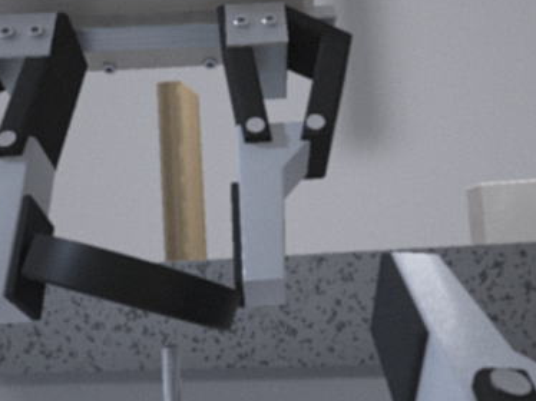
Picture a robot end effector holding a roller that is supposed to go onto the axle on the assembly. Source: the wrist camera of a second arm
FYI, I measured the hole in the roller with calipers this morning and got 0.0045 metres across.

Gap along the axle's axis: 10.0 mm
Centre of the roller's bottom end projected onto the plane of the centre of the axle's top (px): [130, 348]
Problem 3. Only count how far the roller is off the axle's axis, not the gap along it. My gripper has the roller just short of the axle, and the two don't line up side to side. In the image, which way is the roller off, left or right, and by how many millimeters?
Left, 8.9 mm
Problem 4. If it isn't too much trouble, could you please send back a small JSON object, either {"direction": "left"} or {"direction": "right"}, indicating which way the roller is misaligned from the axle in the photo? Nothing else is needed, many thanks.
{"direction": "left"}
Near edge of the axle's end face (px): [170, 347]
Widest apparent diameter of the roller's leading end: 218 px
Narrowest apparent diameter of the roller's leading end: 4 px
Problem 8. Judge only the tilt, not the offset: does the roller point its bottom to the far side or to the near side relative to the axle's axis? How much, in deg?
Near side, 6 deg
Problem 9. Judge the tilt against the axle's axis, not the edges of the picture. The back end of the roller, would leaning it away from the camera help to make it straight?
No
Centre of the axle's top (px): [170, 346]
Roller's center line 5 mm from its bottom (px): [135, 283]
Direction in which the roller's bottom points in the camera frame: [-0.26, 0.93, -0.25]
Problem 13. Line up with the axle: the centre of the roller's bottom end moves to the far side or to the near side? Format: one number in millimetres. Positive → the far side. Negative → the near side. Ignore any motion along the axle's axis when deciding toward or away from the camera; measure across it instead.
-2.2
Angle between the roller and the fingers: 25 deg
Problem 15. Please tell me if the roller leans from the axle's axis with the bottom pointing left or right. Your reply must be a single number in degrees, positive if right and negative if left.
-20
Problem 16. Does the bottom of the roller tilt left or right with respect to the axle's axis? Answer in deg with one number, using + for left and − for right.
20
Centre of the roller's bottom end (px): [128, 304]
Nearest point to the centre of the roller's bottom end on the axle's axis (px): [168, 302]
